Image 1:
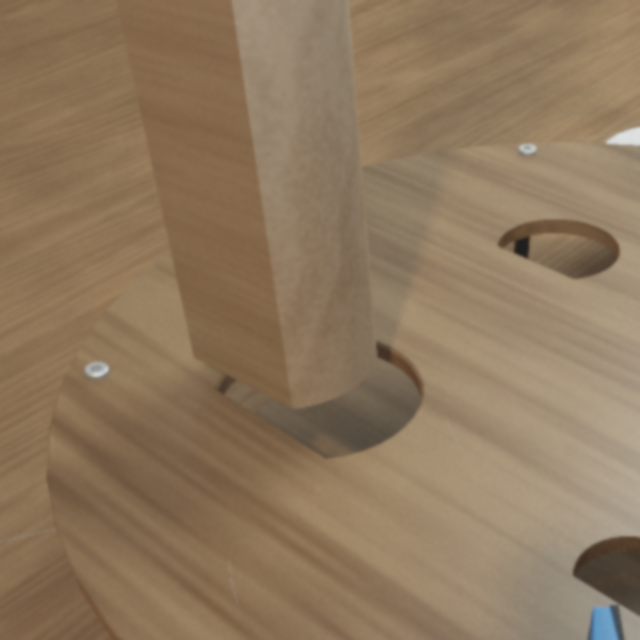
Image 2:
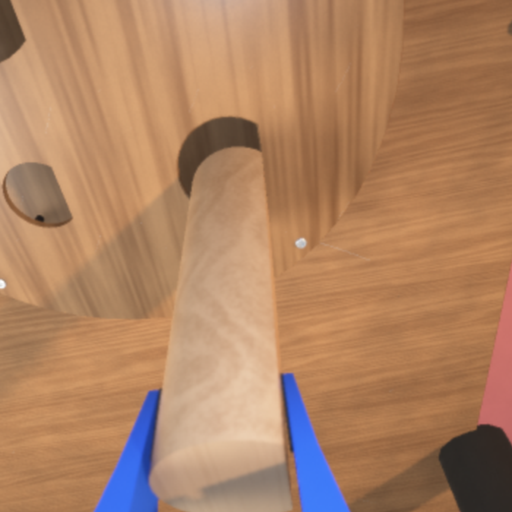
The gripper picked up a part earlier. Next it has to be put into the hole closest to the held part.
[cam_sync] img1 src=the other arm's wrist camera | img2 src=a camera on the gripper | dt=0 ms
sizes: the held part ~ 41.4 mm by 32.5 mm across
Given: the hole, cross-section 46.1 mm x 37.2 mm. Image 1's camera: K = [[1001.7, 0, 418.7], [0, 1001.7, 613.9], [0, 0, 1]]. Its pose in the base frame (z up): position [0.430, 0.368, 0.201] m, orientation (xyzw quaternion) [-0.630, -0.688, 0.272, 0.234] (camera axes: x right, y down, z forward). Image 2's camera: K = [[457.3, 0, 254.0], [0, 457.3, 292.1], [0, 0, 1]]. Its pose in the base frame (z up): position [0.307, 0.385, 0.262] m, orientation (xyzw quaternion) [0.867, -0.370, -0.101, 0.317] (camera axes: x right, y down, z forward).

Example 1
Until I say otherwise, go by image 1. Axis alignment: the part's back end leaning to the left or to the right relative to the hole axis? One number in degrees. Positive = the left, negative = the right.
1
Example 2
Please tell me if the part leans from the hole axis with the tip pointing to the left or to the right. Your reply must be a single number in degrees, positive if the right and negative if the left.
1
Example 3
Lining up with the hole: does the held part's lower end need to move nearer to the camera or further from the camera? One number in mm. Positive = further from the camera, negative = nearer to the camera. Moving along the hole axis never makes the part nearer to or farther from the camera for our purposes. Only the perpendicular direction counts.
-4.2
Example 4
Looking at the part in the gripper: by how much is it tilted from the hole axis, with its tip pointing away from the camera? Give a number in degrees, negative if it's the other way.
-5
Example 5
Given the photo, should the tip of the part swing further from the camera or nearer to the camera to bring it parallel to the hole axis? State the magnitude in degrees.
further, 5 deg
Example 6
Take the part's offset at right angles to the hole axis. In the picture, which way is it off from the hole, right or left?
left
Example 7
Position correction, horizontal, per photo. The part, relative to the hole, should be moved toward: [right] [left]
Right
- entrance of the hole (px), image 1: (317, 392)
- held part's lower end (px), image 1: (283, 360)
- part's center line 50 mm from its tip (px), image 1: (246, 118)
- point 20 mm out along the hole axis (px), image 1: (308, 311)
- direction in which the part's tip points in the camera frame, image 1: [0.04, 0.73, 0.68]
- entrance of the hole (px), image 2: (230, 170)
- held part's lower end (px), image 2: (239, 190)
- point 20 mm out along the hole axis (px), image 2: (231, 190)
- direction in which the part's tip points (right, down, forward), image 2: [-0.02, -0.69, 0.73]
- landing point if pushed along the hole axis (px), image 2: (238, 184)
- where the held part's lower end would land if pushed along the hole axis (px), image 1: (286, 384)
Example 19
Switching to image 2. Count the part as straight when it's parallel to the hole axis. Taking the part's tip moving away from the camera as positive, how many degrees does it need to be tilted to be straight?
5°
